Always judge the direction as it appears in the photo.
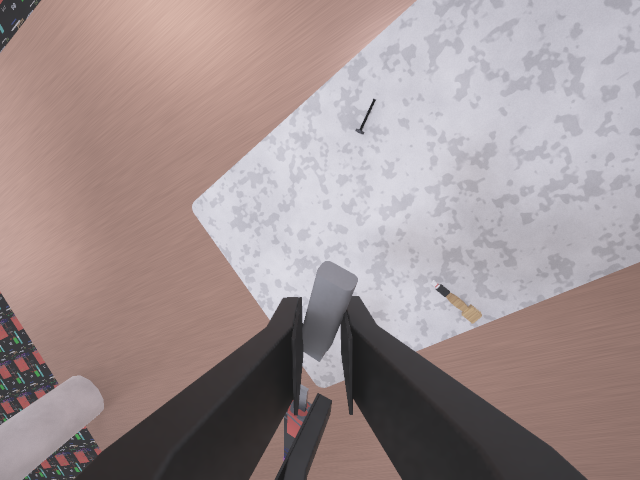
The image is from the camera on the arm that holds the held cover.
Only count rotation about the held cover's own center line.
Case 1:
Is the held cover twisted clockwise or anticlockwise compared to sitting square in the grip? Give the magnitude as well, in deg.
31 degrees clockwise
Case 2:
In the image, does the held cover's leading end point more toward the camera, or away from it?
Away
